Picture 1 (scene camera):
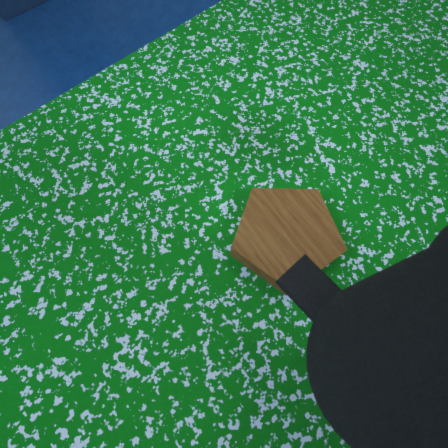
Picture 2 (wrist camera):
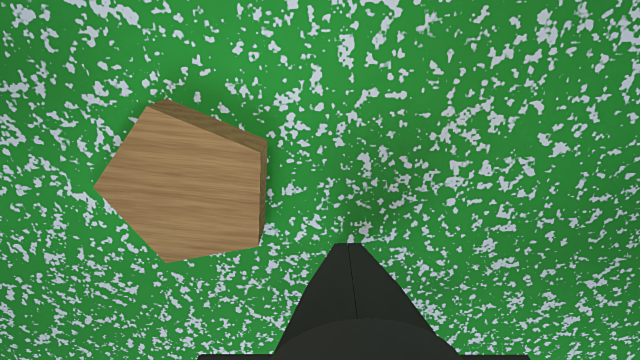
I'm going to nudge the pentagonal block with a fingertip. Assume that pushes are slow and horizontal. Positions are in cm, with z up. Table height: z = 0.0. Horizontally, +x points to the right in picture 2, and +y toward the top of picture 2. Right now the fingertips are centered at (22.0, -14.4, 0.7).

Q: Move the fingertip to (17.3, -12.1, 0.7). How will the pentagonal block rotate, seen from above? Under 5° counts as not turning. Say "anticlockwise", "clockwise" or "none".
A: none

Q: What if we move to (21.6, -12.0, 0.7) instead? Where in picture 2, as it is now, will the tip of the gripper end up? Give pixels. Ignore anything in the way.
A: (340, 205)
